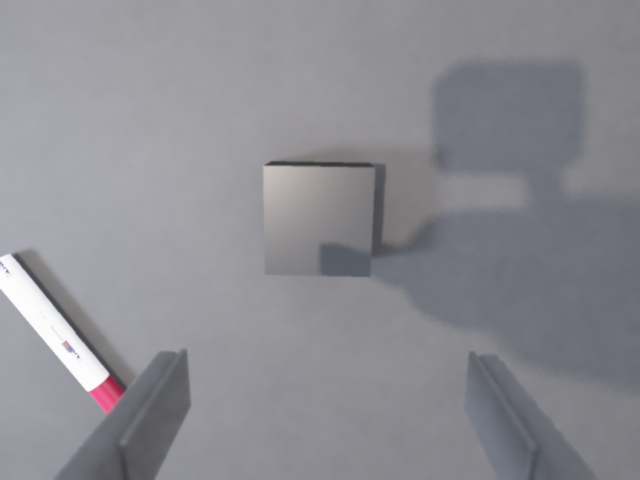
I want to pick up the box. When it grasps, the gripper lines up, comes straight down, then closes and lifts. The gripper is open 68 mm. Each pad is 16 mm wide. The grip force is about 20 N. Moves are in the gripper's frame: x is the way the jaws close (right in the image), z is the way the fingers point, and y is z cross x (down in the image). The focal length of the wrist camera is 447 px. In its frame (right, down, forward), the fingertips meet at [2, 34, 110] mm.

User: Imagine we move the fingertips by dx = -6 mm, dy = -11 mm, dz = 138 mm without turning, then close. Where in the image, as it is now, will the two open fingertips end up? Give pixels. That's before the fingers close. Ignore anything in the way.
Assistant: [254, 219] and [380, 220]

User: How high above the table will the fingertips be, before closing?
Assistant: 37 mm

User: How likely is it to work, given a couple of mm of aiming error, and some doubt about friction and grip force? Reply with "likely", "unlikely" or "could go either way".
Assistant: unlikely

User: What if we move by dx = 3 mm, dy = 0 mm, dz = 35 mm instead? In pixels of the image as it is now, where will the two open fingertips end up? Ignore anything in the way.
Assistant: [230, 319] and [442, 321]

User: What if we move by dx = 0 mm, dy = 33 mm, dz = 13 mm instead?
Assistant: [210, 454] and [443, 458]
